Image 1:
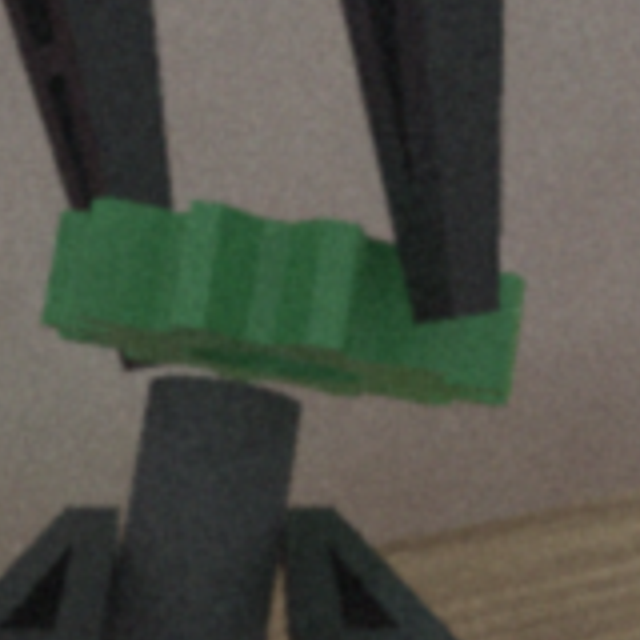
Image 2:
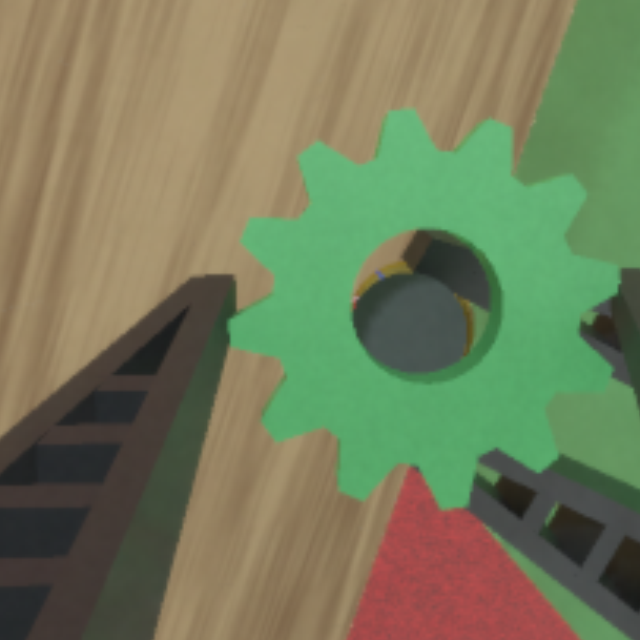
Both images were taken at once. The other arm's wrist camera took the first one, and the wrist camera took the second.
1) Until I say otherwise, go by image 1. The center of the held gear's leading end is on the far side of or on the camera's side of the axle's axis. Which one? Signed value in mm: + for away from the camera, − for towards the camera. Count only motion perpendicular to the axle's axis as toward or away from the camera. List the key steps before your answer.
Leading end at (274, 365), axle at (225, 394)
Gap along the axis ≈ 3.0 mm
Pushed straight on, it lands at (268, 402)
Its miss has a component of 1.6 px away from the camera
Scale that way ≈ 2.29 px/mm
Offset = 1.6 / 2.29 = 0.7 mm
Answer: 0.7

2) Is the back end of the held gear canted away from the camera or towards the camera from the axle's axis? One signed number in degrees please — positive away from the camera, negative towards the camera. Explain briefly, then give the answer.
Leading end at (274, 365)
10 mm back along its center line: (293, 244)
If it were straight, that would be at (292, 246)
The difference has a component of 3.4 px towards the camera
At about 3.25 px/mm, that's 3.4 / 3.25 = 1.0 mm
Its back end leans asin(1.0 / 10) = 6° that way, so its leading end points away from the camera
Answer: -6
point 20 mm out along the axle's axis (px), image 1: (264, 157)
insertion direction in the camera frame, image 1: [-0.16, 0.95, -0.28]
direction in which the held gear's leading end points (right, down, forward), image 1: [-0.16, 0.97, -0.18]
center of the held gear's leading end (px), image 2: (419, 300)
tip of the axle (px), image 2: (407, 332)
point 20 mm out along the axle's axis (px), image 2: (405, 337)
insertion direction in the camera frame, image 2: [0.00, 0.19, 0.98]
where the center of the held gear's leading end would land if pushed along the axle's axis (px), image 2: (419, 299)

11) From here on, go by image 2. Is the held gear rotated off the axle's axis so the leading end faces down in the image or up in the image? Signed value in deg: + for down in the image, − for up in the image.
-3

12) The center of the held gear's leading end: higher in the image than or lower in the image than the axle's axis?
higher

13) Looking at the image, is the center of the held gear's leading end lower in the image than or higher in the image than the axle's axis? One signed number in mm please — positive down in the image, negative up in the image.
-3.3
